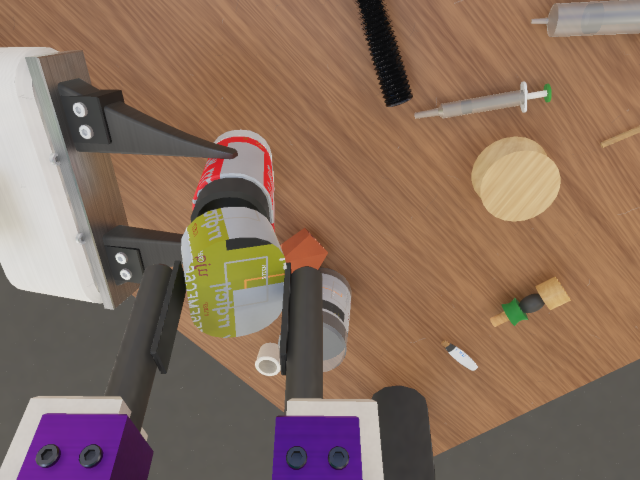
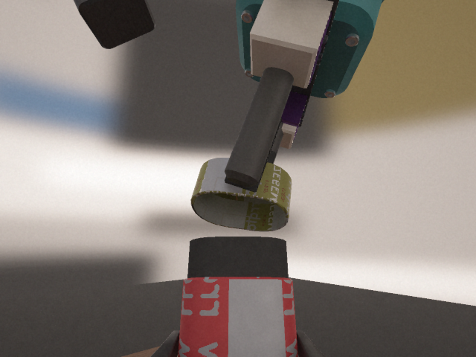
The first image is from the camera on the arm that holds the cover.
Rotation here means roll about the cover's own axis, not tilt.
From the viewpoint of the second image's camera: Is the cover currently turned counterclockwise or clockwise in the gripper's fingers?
Counterclockwise
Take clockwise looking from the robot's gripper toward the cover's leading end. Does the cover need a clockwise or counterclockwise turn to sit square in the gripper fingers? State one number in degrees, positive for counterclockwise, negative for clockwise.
+2.1
